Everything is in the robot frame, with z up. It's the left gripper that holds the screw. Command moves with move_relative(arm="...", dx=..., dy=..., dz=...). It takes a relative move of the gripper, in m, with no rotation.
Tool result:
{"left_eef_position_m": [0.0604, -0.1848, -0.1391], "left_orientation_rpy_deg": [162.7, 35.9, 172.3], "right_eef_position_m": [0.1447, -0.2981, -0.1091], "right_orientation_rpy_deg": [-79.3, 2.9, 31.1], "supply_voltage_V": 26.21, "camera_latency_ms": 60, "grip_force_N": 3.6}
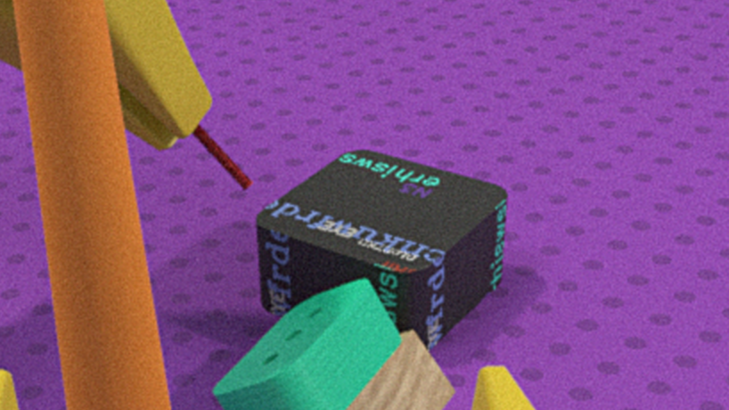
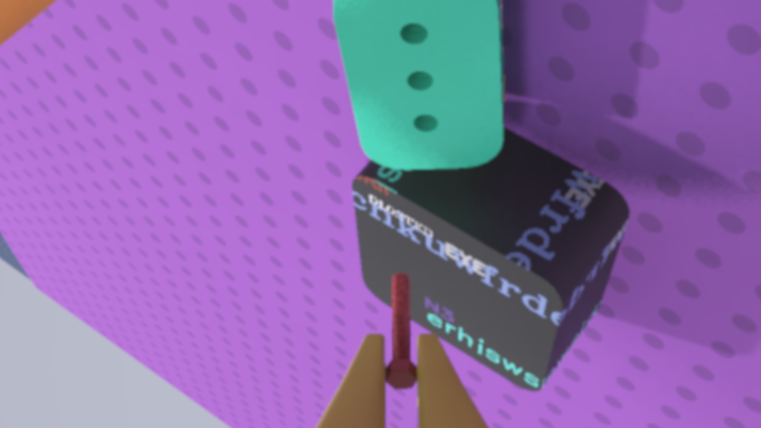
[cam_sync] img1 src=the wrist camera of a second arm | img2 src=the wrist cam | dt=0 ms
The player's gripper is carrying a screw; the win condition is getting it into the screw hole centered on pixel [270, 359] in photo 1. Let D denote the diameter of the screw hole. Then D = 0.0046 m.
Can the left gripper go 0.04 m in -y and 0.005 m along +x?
move_relative(arm="left", dx=0.0050, dy=-0.0400, dz=0.0000)
